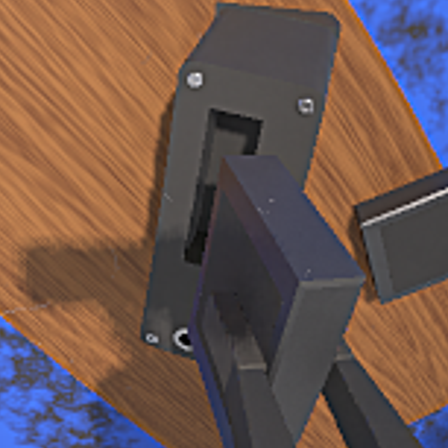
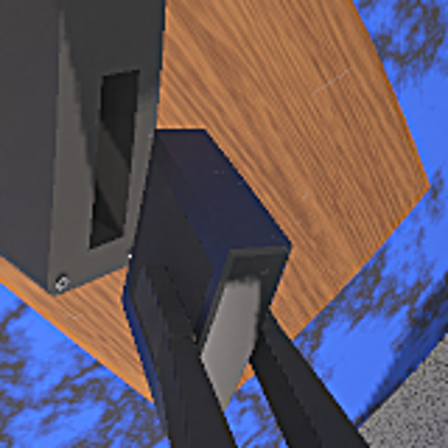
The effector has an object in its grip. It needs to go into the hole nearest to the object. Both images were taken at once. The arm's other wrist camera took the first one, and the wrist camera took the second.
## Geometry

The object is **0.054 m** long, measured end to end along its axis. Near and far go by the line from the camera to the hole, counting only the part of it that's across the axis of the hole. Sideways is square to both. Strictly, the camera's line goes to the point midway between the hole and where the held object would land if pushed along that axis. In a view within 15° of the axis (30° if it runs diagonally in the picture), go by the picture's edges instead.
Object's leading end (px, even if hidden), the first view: (228, 248)
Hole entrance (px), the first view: (220, 197)
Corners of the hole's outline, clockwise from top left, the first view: (209, 107), (262, 120), (227, 274), (182, 260)
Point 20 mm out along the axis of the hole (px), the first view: (204, 234)
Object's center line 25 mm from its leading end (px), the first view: (256, 306)
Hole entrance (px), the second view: (114, 162)
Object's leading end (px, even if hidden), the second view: (160, 219)
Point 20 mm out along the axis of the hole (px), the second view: (160, 184)
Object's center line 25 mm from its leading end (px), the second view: (188, 274)
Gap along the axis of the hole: 29.2 mm
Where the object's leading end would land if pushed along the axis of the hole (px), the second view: (93, 183)
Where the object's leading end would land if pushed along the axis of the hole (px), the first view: (249, 191)
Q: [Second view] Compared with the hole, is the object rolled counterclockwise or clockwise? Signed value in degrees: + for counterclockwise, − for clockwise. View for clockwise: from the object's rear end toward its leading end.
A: 0
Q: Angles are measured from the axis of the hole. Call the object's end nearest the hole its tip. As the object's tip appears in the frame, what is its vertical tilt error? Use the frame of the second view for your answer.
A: Tip tilted up
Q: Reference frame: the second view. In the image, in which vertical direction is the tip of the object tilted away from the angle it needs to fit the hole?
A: Up
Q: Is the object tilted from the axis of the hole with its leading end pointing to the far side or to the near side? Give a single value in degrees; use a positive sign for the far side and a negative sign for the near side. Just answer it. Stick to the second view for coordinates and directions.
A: 22
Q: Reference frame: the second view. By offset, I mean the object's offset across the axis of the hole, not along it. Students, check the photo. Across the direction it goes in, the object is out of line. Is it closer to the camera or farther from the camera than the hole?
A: Closer
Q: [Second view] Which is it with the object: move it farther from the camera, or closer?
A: Move it farther from the camera, 4.8 mm.
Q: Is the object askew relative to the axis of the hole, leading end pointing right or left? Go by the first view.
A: Left
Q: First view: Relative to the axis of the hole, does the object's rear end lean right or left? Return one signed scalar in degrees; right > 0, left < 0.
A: 28
